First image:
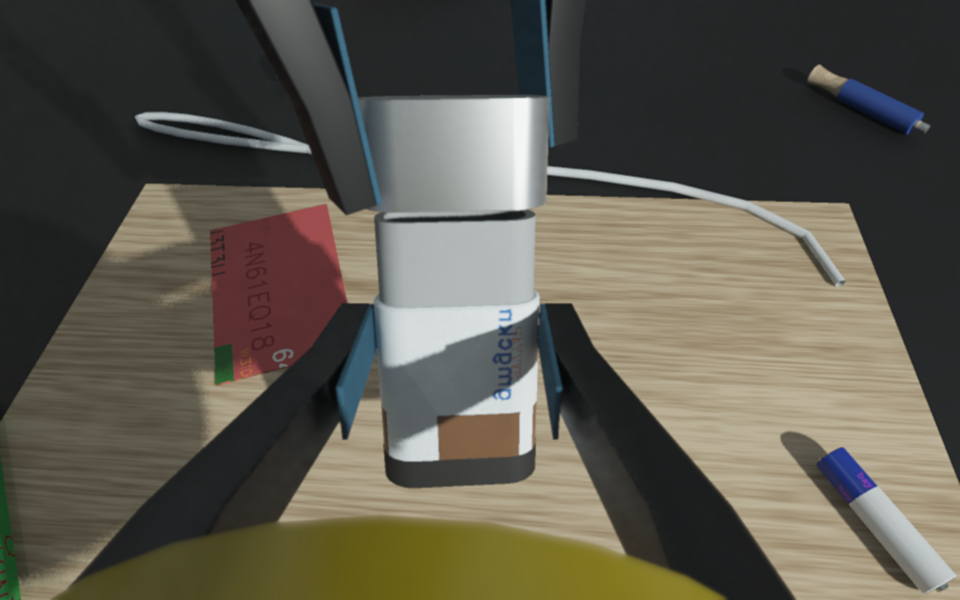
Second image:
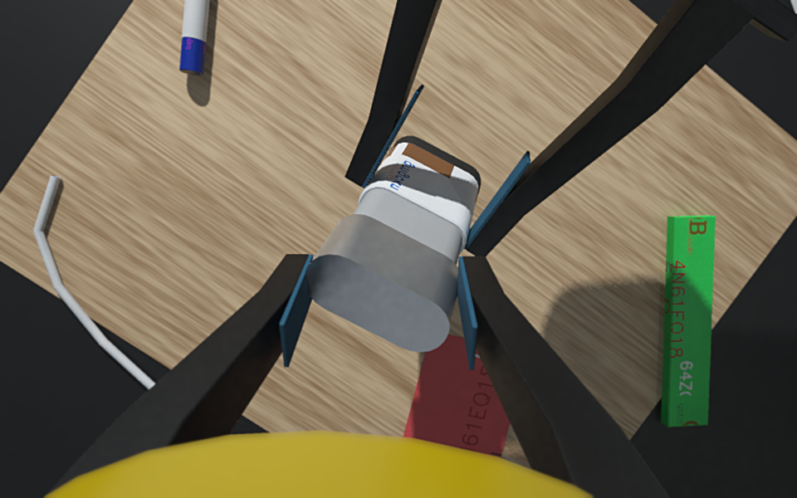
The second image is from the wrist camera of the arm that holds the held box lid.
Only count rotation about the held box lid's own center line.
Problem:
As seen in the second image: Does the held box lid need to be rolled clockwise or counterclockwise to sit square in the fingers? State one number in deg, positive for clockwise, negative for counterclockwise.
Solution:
-24
